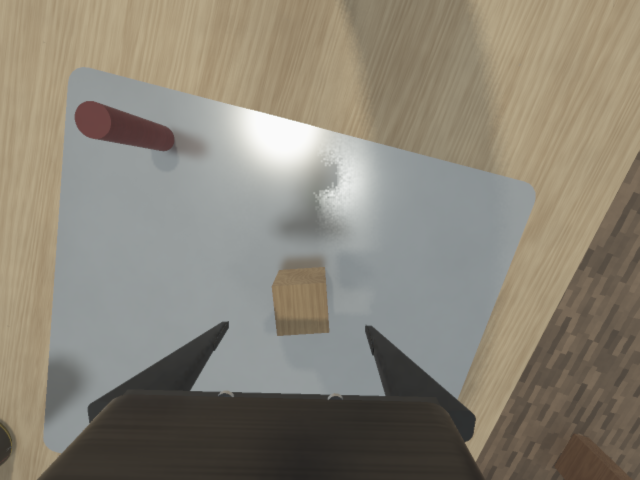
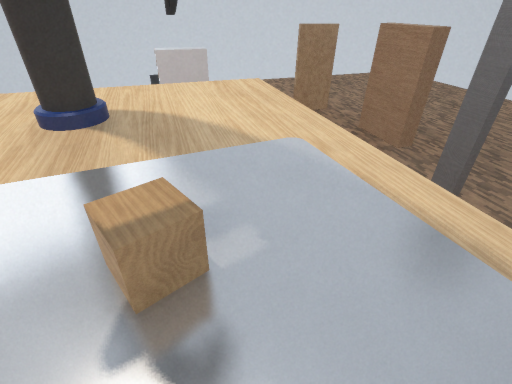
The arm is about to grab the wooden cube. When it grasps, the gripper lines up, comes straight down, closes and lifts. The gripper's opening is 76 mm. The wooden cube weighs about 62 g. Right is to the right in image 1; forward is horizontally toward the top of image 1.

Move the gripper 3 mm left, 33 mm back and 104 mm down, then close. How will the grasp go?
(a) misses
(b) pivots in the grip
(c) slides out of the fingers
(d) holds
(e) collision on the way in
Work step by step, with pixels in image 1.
Open fingertips: [261, 302] and [343, 305]
Their height above the table: 31 mm
Way in: clear.
The fingers overlap it by 16 mm from their tips.
Width at the pads: 47 mm
Once gripped, the pads press on it about 5° from head-on.
Weight: about 62 g
Center of mass: [302, 299], 2 mm horizontally from the middle of where it's gripped
The pads can hold that.
Answer: d
